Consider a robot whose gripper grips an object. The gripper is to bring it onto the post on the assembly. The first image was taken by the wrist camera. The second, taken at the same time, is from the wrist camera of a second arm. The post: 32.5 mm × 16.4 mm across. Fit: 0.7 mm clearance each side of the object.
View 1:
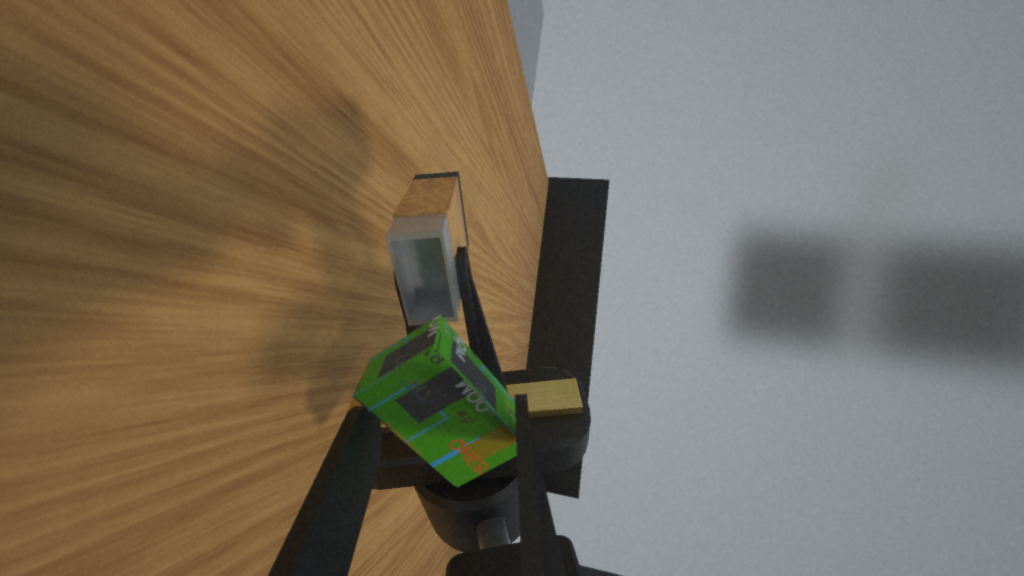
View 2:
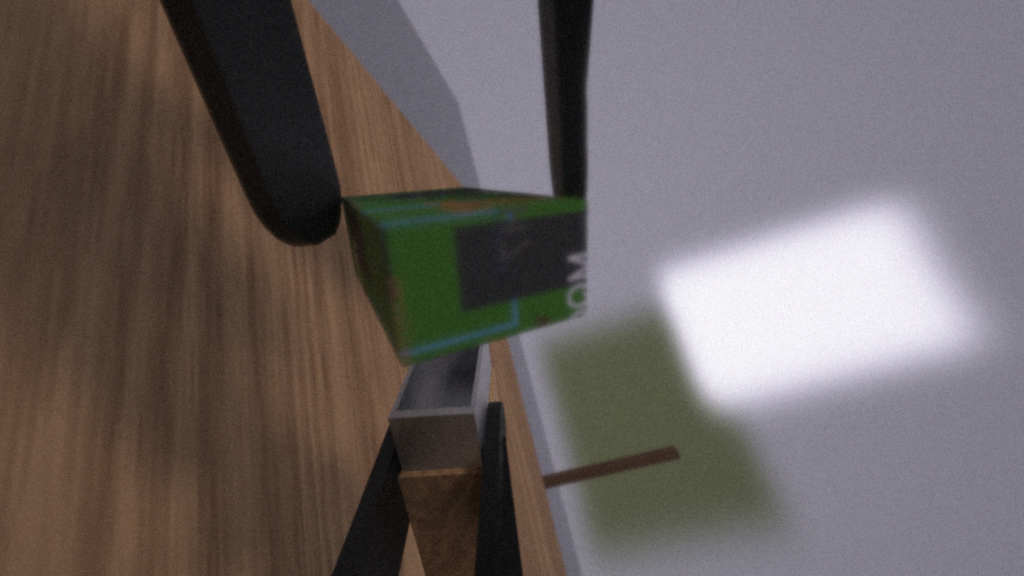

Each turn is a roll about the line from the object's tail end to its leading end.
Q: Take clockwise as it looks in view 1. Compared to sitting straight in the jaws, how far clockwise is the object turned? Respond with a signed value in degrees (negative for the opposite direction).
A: -29
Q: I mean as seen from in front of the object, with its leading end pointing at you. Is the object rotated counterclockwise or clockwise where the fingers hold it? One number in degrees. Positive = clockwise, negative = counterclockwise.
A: 29
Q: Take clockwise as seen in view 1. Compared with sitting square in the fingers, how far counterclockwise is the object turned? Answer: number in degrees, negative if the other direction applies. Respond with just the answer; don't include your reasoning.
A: 29
